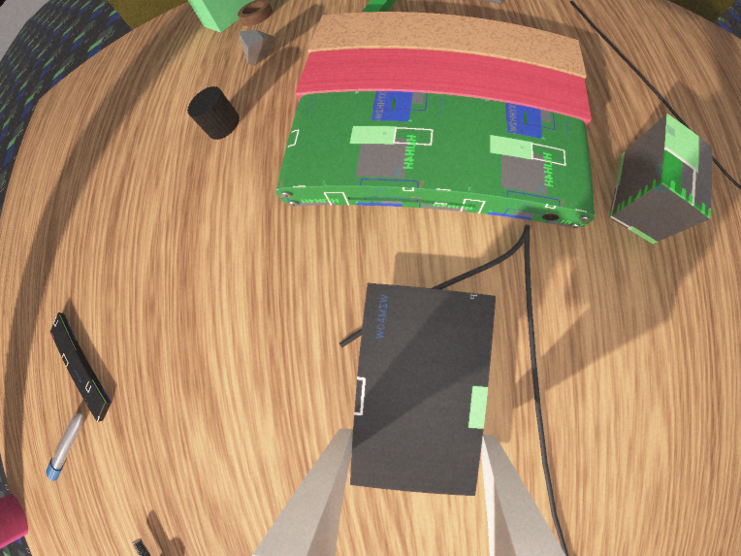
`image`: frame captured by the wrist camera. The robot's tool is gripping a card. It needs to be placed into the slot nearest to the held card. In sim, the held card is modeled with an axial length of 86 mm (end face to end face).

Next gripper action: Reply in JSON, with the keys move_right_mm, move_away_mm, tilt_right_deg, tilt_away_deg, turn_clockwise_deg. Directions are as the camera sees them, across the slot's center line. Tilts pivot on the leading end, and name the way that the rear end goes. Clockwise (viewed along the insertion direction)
{"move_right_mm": -11.4, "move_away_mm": -0.1, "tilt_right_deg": 2, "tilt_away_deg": 2, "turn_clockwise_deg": 1}
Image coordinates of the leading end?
x=431, y=288
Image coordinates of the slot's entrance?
x=411, y=200
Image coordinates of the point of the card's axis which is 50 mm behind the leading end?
x=420, y=409
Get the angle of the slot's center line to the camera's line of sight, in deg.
65°
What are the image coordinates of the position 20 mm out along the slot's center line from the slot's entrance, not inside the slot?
x=408, y=243
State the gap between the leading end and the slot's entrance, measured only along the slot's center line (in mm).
39.1 mm
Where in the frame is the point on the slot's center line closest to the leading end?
x=404, y=286
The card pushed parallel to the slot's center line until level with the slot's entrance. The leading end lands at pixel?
x=437, y=202
